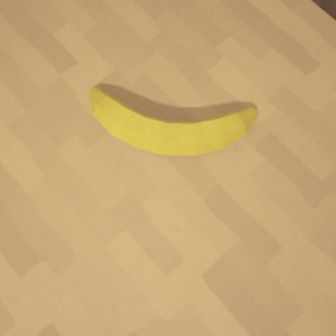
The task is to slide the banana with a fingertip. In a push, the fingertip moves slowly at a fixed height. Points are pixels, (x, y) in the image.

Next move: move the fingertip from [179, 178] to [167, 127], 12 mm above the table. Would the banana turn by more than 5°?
No
